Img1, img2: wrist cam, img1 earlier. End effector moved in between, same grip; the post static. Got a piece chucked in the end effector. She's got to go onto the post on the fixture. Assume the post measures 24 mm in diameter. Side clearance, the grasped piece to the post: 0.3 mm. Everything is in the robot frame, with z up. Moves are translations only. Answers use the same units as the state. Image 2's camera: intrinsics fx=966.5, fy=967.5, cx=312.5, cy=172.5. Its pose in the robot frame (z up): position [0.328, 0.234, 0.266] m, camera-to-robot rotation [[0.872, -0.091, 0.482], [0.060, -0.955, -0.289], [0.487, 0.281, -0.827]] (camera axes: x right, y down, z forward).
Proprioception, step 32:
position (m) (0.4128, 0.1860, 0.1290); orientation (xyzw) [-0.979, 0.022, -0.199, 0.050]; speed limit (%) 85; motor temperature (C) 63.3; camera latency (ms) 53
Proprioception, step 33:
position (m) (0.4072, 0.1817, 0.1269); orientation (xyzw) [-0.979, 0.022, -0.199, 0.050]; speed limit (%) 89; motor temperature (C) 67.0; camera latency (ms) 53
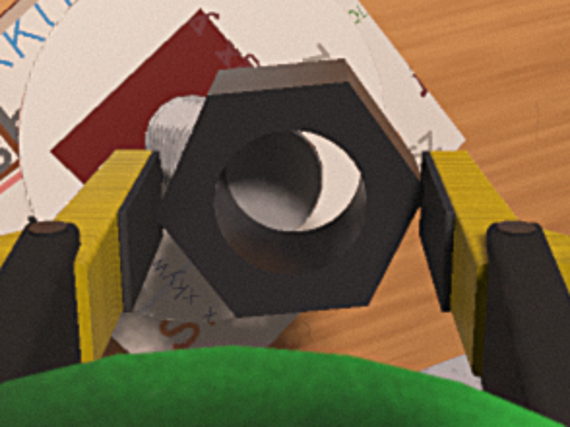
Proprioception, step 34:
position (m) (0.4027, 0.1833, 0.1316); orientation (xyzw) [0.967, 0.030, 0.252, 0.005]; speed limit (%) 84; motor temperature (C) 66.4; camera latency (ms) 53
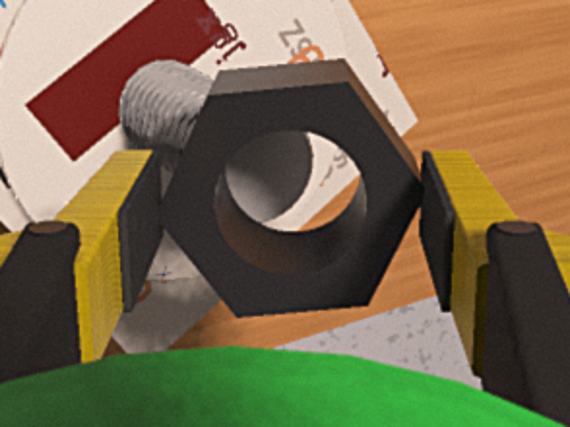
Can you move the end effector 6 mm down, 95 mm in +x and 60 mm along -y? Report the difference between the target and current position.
(0.0950, -0.0600, -0.0060)
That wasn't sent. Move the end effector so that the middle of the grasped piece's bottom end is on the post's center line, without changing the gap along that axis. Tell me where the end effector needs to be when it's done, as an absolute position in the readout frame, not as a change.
(0.4047, 0.1784, 0.1316)
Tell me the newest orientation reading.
[0.967, 0.030, 0.252, 0.005]
